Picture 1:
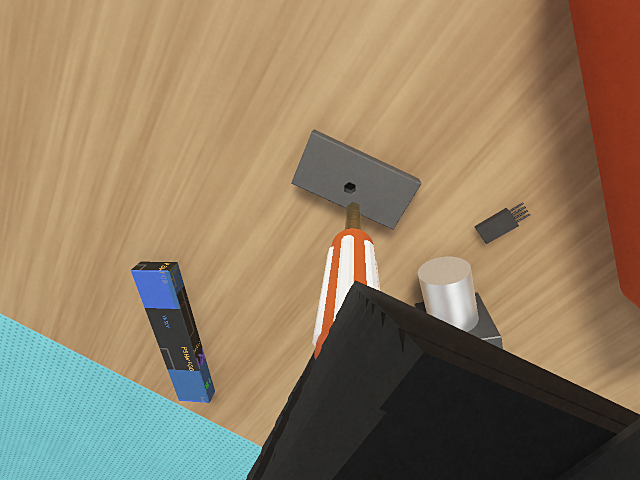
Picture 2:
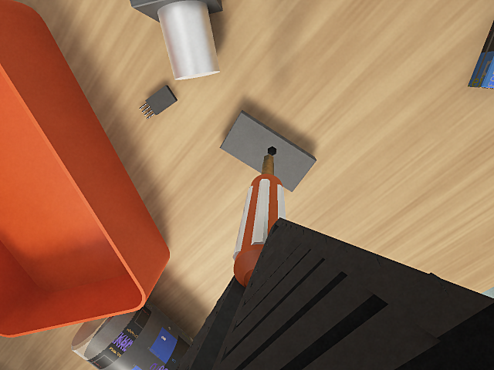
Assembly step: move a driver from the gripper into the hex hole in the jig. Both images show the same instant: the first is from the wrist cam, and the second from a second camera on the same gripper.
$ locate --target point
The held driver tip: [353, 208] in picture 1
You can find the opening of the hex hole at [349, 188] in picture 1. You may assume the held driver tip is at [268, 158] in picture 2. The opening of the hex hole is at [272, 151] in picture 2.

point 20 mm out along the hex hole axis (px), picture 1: [348, 202]
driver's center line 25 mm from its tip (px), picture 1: [352, 230]
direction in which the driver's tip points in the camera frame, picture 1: [0.10, -0.41, 0.91]
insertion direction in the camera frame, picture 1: [0.12, -0.45, 0.89]
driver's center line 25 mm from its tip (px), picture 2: [267, 175]
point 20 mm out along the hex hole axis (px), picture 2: [272, 159]
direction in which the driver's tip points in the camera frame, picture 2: [0.10, -0.41, 0.91]
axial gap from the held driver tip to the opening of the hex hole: 24.1 mm
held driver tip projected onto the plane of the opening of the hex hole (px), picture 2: [268, 148]
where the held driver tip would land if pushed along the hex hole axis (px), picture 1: [354, 191]
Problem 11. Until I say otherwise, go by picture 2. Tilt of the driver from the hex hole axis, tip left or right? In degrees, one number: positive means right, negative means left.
1
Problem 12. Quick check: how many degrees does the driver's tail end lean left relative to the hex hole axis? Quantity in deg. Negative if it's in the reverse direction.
1
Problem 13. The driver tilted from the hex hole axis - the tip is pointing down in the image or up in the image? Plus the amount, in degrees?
2° up
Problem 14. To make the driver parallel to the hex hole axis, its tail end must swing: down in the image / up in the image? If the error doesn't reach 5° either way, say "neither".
neither
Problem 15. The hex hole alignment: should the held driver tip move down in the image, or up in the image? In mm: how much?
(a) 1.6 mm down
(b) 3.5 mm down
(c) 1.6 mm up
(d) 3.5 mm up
a
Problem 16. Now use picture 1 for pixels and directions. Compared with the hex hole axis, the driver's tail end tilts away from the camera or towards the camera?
towards
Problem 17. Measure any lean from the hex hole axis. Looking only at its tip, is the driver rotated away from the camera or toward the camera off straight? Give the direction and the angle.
Away from the camera, 2°
